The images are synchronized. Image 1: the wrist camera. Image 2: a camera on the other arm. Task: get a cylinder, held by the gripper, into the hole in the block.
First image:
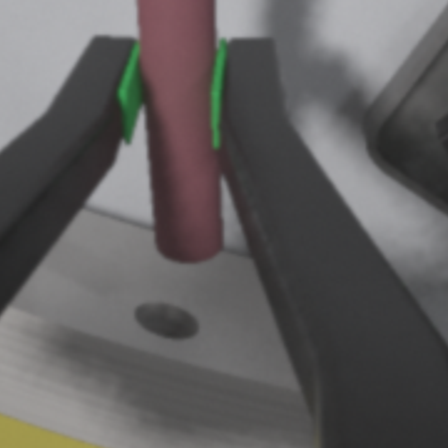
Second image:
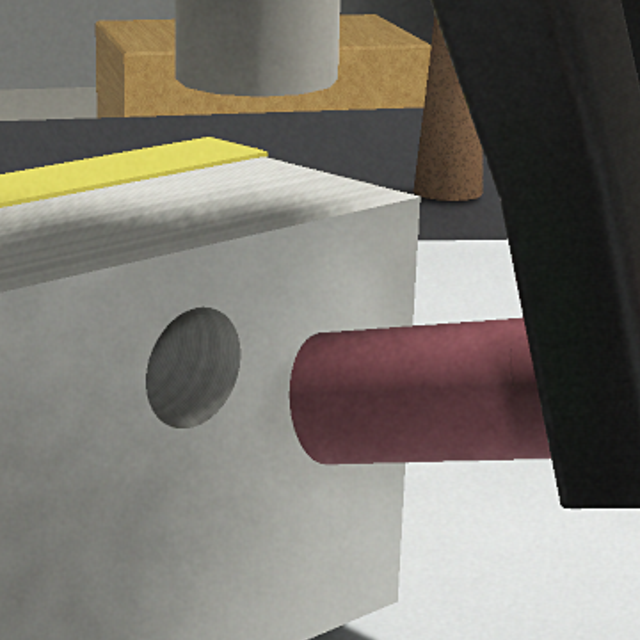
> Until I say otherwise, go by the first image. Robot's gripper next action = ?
Swing the cylinder's back end 15° right and 15° to the far side, pivoting on its tip. Shift the cylinder 2.2 mm to the far side. Then guide it straight in.
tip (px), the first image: (189, 242)
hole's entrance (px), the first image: (166, 320)
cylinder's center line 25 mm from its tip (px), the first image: (183, 136)
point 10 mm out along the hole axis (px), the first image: (178, 281)
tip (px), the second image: (325, 398)
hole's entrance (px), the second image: (194, 368)
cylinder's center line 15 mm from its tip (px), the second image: (454, 392)
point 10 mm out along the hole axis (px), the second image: (254, 392)
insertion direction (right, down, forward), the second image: [-0.66, -0.30, 0.69]
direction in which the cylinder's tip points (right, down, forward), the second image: [-0.81, 0.01, 0.58]
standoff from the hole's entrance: 20.6 mm
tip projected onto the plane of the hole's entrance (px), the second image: (194, 349)
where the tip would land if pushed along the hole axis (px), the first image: (165, 325)

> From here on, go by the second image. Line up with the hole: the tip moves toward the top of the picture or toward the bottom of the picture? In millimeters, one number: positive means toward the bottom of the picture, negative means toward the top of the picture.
2.0

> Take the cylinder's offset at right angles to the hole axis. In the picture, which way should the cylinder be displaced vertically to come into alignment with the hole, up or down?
Down
